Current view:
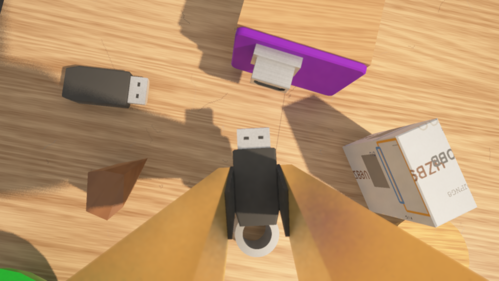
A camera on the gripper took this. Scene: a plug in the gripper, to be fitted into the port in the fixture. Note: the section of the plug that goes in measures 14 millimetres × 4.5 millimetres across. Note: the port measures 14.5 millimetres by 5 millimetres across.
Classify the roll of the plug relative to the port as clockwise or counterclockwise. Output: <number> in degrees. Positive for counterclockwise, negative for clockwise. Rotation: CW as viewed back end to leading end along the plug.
7.6
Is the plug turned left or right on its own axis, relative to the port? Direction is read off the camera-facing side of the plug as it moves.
left
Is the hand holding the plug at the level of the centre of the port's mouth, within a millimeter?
no
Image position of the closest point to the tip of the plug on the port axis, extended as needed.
(257, 131)
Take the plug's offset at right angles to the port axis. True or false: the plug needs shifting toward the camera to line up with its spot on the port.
False
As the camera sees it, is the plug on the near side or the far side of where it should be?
the near side
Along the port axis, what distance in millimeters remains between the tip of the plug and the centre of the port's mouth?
21.2 mm
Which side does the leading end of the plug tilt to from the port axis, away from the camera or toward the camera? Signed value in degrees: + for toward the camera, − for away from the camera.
-1.1
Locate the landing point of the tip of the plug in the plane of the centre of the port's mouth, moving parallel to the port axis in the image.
(265, 83)
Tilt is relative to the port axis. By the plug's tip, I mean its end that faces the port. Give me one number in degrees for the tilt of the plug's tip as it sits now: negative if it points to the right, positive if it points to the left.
+17.7°
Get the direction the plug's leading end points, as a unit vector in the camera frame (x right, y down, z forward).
[-0.05, -0.99, 0.14]
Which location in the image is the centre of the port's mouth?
(269, 86)
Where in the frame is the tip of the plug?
(253, 128)
